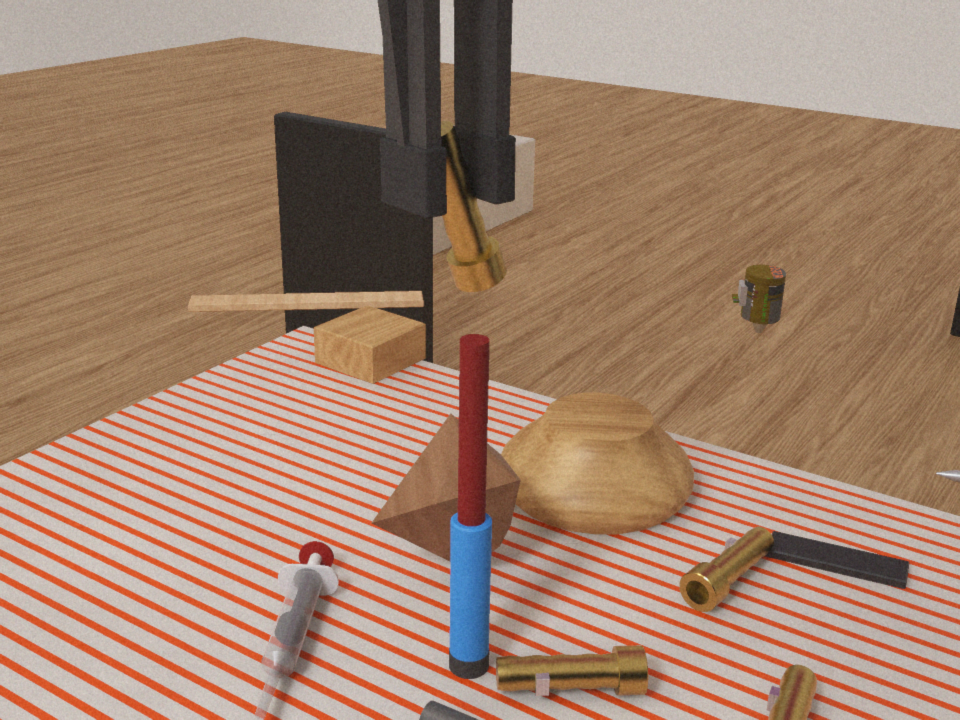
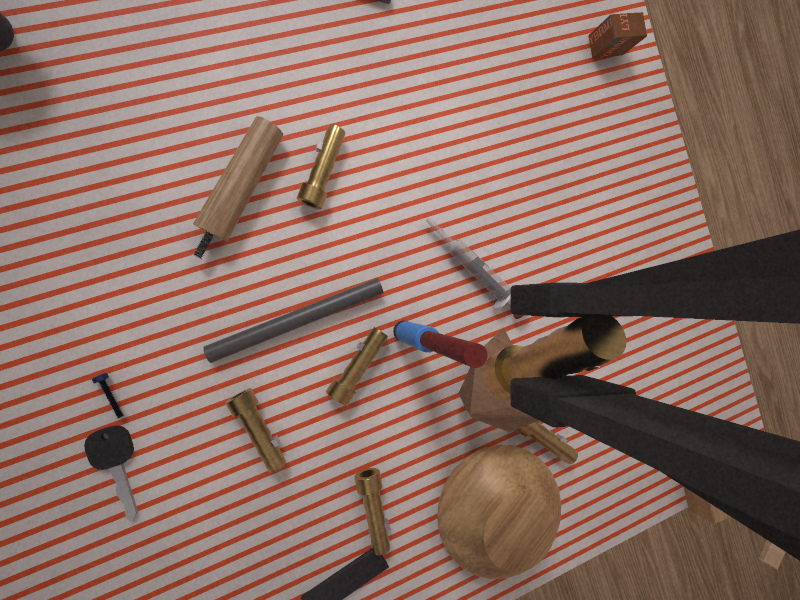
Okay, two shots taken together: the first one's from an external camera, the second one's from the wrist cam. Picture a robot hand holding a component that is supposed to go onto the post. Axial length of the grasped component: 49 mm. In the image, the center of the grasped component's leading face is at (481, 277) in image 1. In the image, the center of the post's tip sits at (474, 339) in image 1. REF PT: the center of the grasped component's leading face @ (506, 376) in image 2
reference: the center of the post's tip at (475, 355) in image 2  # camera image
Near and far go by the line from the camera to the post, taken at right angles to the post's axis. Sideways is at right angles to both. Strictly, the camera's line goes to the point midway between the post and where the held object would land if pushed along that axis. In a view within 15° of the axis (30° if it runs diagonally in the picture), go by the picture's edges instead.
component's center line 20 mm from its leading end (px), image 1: (463, 220)
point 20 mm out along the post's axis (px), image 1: (475, 276)
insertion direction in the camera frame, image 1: [-0.02, 0.91, 0.41]
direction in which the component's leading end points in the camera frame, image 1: [0.26, 0.78, 0.57]
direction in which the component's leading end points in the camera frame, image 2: [-0.20, 0.35, 0.92]
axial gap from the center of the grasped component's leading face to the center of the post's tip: 18 mm
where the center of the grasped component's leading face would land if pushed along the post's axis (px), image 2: (483, 367)
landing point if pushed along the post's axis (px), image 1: (479, 333)
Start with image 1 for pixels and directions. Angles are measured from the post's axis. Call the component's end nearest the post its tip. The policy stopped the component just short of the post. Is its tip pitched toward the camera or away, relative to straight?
Its tip is pitched away from the camera.
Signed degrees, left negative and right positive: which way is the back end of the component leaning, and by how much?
-16.1°
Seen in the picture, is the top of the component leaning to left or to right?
left
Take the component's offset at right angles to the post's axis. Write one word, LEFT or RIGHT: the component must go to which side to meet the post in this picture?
LEFT
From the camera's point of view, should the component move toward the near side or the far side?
Toward the near side.
